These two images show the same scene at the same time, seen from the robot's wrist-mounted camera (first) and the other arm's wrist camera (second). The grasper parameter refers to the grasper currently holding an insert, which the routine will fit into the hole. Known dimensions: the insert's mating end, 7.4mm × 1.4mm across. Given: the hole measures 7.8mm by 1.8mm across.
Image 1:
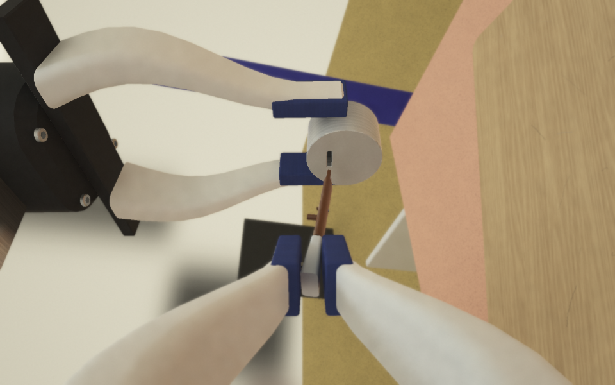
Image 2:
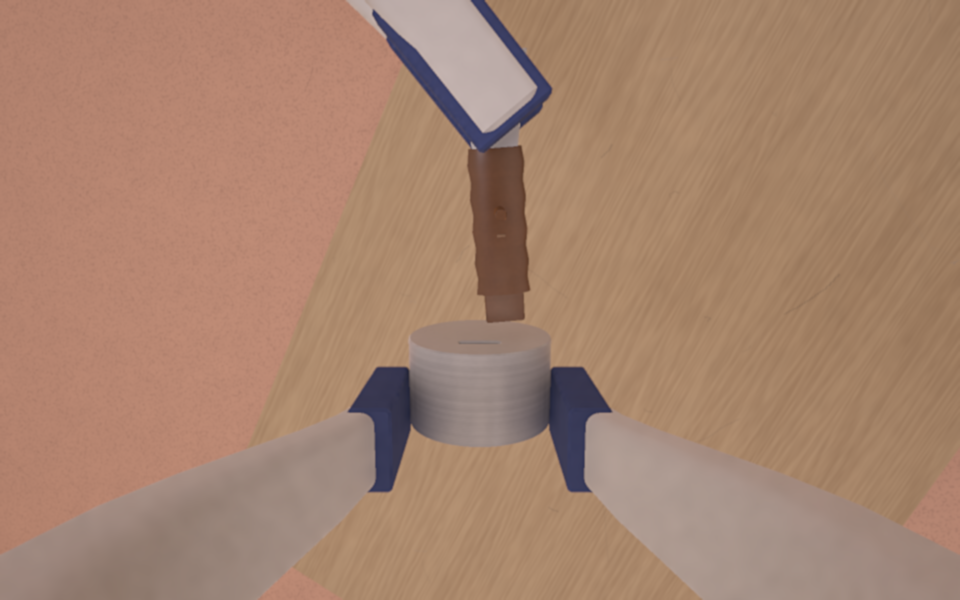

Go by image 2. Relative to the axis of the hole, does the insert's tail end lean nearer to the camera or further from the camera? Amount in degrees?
7° nearer
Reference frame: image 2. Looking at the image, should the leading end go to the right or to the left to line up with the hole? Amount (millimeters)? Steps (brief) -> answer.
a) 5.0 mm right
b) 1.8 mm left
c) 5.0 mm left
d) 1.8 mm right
Leading end at (505, 320), hole at (479, 342)
Gap along the axis ≈ 4.3 mm
Pushed straight in, it lands at (505, 342)
Its miss has a component of 26.0 px to the right
Scale that way ≈ 5.18 px/mm
Offset = 26.0 / 5.18 = 5.0 mm
So: c
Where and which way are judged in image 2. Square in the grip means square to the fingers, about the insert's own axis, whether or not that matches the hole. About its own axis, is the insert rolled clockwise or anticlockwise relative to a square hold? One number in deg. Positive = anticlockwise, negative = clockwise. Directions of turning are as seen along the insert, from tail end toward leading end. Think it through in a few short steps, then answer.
Across its leading end, its midline runs from (486, 322) to (524, 318)
Square in the fingers, that would run from (486, 321) to (524, 319)
So it's rolled about 2° anticlockwise
So: +2
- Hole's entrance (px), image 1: (329, 159)
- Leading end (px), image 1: (329, 177)
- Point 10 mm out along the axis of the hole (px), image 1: (329, 178)
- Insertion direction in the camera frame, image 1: [0.03, -0.74, 0.67]
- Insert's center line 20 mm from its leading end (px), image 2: (499, 217)
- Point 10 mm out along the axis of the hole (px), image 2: (479, 291)
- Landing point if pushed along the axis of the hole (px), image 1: (329, 169)
